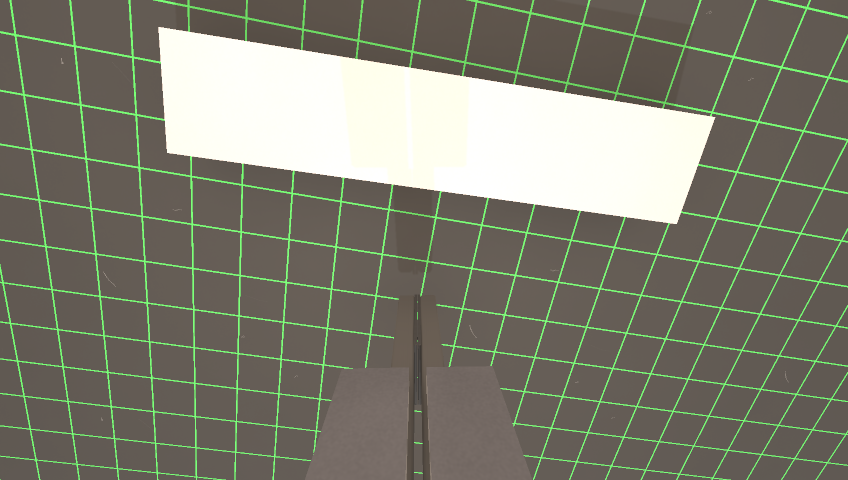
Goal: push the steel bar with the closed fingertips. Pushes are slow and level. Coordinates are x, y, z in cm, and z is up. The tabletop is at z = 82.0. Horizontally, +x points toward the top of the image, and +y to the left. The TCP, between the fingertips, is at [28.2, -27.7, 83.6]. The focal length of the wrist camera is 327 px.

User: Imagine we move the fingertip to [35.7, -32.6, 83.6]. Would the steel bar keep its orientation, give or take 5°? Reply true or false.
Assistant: false
